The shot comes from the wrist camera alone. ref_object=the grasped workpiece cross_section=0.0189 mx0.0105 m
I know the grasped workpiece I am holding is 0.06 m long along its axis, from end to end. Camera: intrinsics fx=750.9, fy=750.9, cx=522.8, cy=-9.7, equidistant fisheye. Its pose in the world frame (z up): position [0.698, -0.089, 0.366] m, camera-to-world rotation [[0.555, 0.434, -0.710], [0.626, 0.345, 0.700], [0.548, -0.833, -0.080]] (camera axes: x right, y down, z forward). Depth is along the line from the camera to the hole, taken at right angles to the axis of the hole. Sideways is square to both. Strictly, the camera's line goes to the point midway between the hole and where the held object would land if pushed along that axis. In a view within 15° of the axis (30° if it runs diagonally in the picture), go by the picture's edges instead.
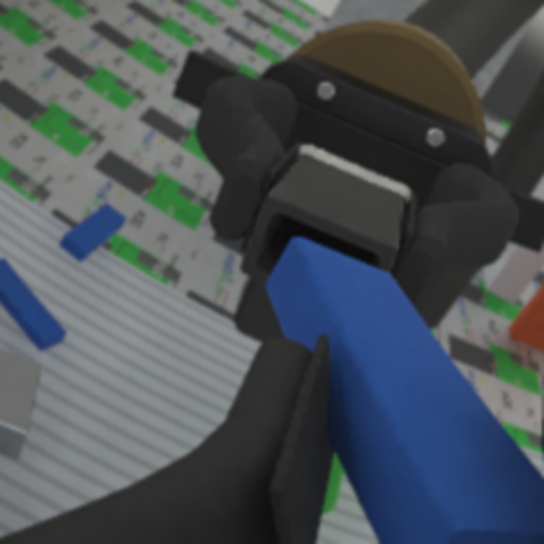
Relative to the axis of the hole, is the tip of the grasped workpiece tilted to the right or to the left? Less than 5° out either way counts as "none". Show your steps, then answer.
Tip at [330, 282]
50 mm back along its center line: [463, 504]
If it were straight, that would be at [270, 459]
The difference has a component of 204.1 px to the right
At about 9.96 px/mm, that's 204.1 / 9.96 = 20.5 mm
Its back end leans asin(20.5 / 50) = 24° that way, so its tip points to the left
Answer: Left

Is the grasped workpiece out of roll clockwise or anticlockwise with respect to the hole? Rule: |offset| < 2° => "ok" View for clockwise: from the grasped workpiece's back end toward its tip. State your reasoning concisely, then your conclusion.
Across its tip, its midline runs from [314, 308] to [345, 255]
Matched to the hole, that would run from [319, 309] to [341, 254]
So it's rolled about 8° clockwise
Answer: Clockwise

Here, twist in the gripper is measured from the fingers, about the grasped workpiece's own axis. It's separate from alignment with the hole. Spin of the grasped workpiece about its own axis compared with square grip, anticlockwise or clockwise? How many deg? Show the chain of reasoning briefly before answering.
Across its tip, its midline runs from [314, 308] to [345, 255]
Square in the fingers, that would run from [332, 309] to [328, 254]
So it's rolled about 33° clockwise
Answer: 33° clockwise

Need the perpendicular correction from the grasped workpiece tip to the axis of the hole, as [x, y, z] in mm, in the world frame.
[-1.6, -2.5, -1.8]

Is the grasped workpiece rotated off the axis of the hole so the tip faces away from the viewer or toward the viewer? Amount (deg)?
1° toward

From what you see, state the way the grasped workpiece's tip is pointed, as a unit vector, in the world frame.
[-0.95, 0.25, -0.20]

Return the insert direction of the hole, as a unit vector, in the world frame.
[-0.76, 0.62, -0.16]

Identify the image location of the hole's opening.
[316, 262]

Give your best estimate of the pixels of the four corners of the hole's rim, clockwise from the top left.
[274, 209], [383, 255], [359, 311], [252, 266]

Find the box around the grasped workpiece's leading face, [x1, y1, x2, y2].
[262, 234, 394, 325]

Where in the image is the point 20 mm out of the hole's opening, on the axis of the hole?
[297, 306]

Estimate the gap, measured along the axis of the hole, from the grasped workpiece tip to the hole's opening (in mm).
9.6

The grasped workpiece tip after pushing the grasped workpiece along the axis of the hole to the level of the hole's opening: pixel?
[337, 262]
